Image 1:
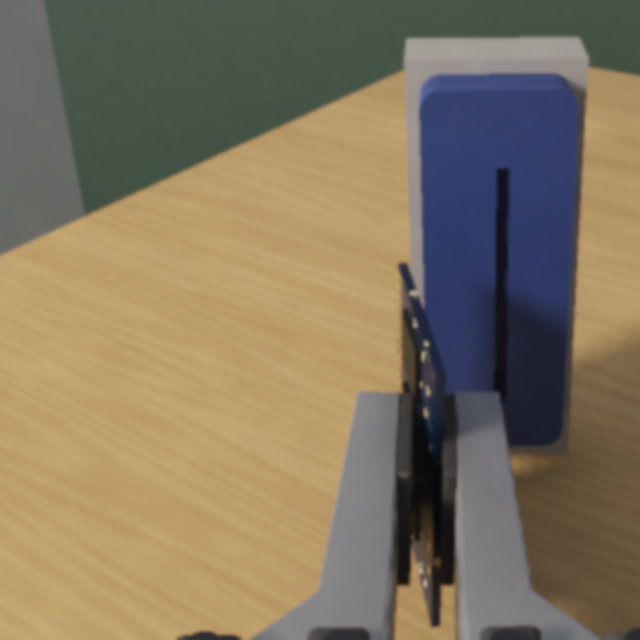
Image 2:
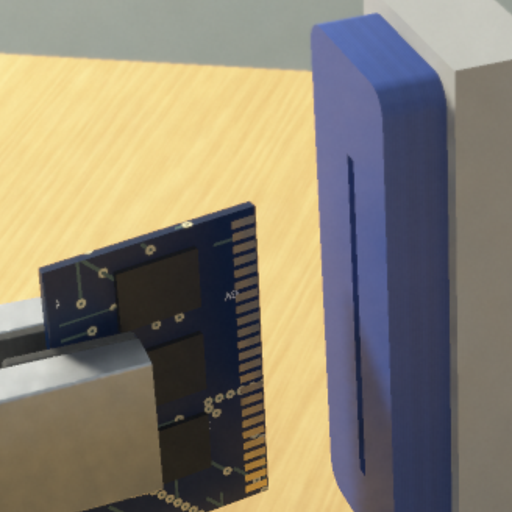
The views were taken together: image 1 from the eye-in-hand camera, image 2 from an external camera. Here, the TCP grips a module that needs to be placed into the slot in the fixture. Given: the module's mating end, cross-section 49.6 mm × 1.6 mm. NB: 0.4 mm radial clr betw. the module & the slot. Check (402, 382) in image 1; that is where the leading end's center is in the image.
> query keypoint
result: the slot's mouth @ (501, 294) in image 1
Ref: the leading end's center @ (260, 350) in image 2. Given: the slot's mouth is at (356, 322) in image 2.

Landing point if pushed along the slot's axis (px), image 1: (404, 354)
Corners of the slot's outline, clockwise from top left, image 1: (496, 168), (510, 168), (505, 405), (493, 405)
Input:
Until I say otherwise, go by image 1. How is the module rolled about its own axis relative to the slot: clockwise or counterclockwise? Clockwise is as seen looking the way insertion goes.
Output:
Clockwise
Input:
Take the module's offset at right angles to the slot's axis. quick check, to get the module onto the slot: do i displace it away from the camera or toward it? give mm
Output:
toward the camera, 13 mm
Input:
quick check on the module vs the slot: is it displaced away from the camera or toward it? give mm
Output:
away from the camera, 13 mm
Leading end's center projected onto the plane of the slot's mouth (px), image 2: (316, 338)
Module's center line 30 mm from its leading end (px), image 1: (434, 496)
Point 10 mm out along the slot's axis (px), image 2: (287, 337)
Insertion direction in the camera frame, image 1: [-0.03, -0.43, 0.90]
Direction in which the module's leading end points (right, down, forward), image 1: [-0.23, -0.42, 0.88]
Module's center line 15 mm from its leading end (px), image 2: (169, 382)
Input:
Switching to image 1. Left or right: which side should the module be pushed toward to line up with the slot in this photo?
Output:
right
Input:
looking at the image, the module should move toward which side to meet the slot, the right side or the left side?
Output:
the right side
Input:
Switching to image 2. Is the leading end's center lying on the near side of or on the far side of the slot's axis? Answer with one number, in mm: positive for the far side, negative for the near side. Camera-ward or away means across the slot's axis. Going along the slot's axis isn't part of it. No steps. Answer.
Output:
22
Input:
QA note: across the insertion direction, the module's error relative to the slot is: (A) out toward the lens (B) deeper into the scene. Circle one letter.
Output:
B
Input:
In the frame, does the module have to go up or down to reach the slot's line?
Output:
It has to go up in the frame.
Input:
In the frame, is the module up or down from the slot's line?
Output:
It's down from the line in the frame.
